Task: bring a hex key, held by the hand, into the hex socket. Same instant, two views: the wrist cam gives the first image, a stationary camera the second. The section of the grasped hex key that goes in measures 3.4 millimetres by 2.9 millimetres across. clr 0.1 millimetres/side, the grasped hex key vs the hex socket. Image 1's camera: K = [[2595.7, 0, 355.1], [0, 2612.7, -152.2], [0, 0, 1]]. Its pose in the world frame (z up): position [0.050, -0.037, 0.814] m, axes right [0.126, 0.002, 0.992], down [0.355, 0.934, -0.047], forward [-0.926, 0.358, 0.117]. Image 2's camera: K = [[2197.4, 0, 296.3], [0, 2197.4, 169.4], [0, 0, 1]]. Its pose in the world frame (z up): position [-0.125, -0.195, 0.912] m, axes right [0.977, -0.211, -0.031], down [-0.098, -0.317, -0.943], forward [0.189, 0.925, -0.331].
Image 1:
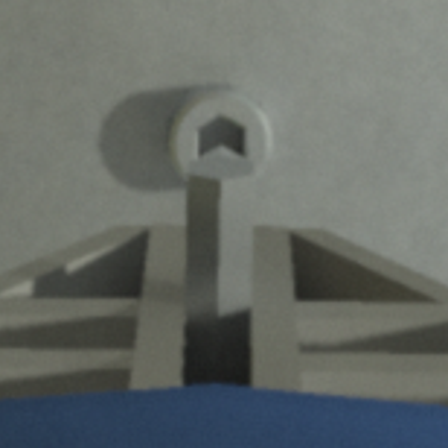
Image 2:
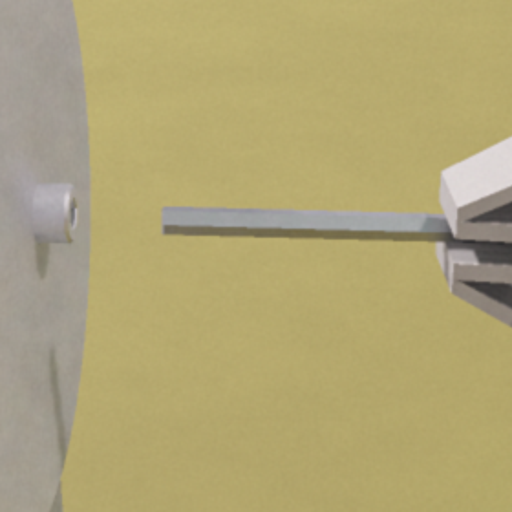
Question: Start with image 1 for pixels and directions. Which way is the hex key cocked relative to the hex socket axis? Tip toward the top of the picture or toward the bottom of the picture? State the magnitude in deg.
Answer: 9.5 degrees up
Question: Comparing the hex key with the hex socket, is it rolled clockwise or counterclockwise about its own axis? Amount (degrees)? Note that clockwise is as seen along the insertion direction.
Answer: 3.4 degrees clockwise
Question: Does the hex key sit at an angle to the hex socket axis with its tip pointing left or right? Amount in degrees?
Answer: 4.3 degrees right
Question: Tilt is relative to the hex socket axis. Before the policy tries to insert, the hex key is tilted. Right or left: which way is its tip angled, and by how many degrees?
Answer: Right, 4.3 degrees
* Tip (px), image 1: (220, 170)
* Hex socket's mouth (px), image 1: (221, 143)
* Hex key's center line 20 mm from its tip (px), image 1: (218, 291)
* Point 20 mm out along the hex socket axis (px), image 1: (244, 197)
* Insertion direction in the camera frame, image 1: [-0.12, -0.05, 0.99]
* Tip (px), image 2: (161, 220)
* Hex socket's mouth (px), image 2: (73, 213)
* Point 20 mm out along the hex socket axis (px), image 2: (246, 215)
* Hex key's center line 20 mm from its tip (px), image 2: (335, 225)
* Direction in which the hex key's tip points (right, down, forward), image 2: [-1.00, -0.03, -0.07]
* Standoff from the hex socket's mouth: 10.2 mm
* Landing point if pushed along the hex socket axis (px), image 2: (73, 219)
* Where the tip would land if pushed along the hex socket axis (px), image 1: (210, 143)
